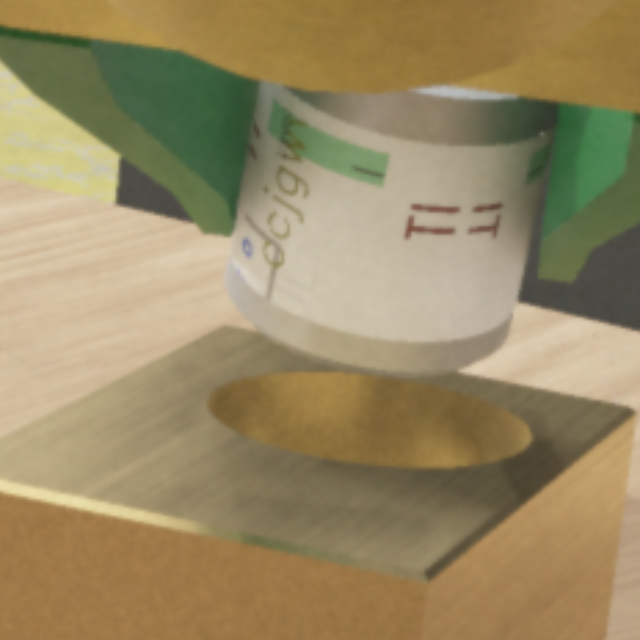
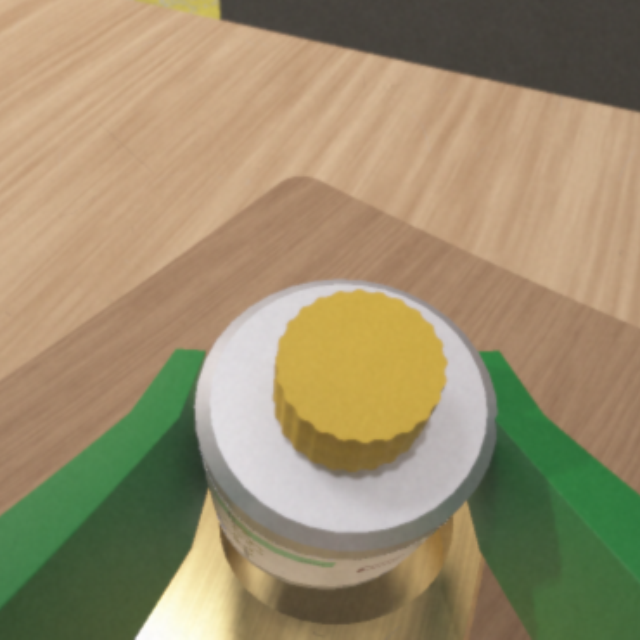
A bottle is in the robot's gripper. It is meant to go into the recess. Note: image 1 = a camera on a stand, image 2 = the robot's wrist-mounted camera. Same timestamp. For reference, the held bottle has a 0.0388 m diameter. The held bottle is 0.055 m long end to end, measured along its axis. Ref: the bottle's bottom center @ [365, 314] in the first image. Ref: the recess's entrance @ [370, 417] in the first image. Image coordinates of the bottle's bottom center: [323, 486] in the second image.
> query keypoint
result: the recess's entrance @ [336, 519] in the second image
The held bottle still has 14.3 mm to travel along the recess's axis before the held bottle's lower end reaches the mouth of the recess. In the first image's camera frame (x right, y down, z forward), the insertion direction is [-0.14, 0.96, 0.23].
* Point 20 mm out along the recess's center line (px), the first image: [387, 275]
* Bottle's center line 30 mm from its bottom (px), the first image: [407, 113]
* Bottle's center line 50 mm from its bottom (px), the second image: [356, 380]
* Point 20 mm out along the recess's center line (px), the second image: [336, 473]
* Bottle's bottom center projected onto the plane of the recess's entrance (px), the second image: [324, 518]
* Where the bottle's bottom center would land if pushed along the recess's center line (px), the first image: [353, 415]
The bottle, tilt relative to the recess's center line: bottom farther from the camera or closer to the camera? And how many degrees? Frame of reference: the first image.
Farther, 12°
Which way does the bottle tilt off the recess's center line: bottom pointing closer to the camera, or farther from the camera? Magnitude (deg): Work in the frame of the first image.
Farther, 12°
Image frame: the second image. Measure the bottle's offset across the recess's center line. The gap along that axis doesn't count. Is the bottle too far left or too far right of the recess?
left
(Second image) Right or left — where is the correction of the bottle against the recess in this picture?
Right
